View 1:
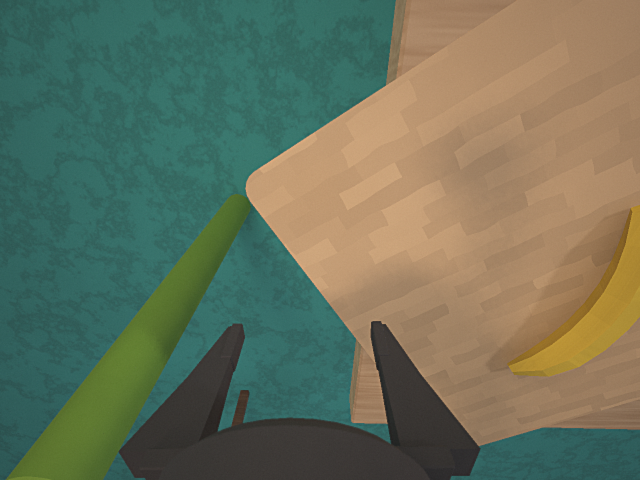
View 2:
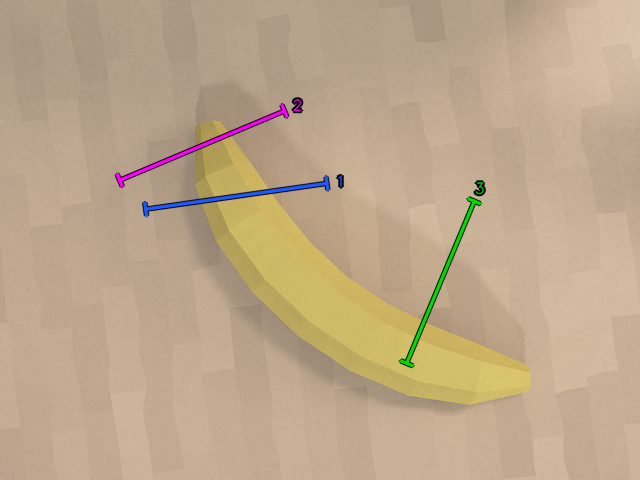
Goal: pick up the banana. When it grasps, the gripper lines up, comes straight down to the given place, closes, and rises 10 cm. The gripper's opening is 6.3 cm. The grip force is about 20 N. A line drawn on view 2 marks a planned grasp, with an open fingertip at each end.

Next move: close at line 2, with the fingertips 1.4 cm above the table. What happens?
It slips out as the fingers close.
